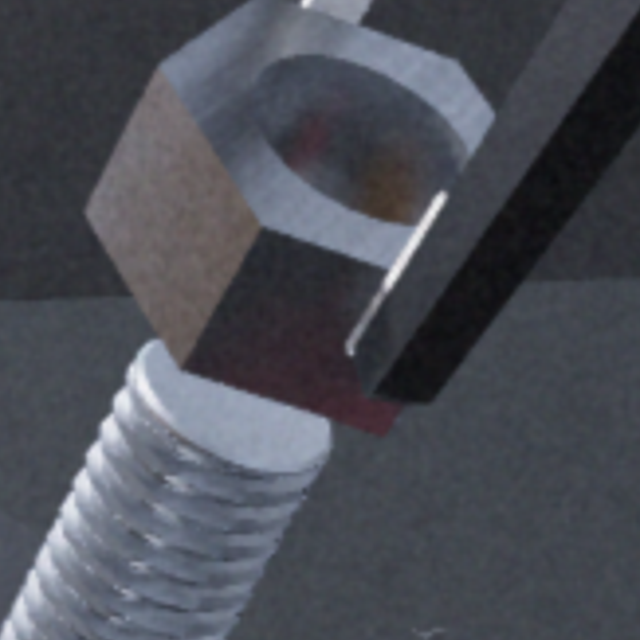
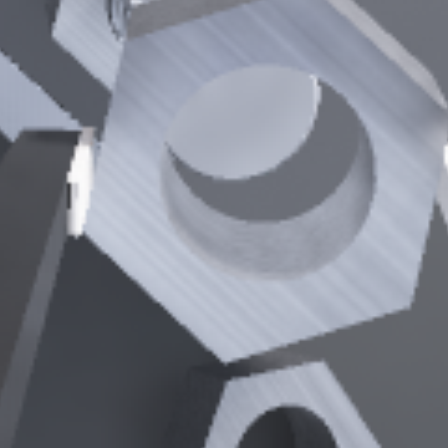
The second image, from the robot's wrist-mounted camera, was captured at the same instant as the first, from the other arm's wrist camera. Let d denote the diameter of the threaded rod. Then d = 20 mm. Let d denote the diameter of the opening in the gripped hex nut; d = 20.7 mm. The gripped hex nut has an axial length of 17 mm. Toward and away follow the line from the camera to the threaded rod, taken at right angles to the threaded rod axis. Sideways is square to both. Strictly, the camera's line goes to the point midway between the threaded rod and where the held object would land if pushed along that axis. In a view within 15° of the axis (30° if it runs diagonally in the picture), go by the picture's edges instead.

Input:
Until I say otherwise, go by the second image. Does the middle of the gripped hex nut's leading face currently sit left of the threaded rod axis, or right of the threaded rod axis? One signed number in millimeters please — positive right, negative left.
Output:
1.1
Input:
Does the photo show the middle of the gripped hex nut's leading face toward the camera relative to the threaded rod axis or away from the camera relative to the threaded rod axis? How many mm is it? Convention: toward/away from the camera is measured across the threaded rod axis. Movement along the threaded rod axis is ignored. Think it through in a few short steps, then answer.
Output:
The second image: leading end at (262, 124), threaded rod at (236, 99)
The first image: leading end at (281, 281), threaded rod at (236, 398)
Let g be the gap along the axis, d the offset away from the second image's camera, and s the offset to the right in the second image
s ≈ 1.1 mm
In the second image it looks 3.6 mm out along the axis: 0.33 g + 0.94 d - 0.01 s = 3.6
In the first image it looks 10.8 mm out along the axis: 0.87 g + 0.43 d + 0.25 s = 10.8
Solving: g = 12.3 mm, d = -0.5 mm
Answer: Toward, 0.5 mm
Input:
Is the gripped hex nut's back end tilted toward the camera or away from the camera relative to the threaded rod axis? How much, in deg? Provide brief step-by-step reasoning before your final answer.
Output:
Leading end at (262, 124)
10 mm back along its center line: (265, 152)
If it were straight, that would be at (281, 156)
The difference has a component of 11.0 px toward the camera
At about 9.73 px/mm, that's 11.0 / 9.73 = 1.1 mm
Its back end leans asin(1.1 / 10) = 6° that way, so its leading end points away from the camera
Answer: Toward, 6 deg
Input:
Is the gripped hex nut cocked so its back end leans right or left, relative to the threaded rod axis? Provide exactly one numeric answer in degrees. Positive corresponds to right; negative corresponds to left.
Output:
-7
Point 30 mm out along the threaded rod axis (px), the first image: (381, 121)
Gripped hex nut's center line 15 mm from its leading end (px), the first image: (355, 156)
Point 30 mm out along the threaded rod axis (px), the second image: (289, 194)
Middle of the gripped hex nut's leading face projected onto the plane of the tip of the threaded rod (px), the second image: (242, 90)
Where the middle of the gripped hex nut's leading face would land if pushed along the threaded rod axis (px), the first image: (224, 391)
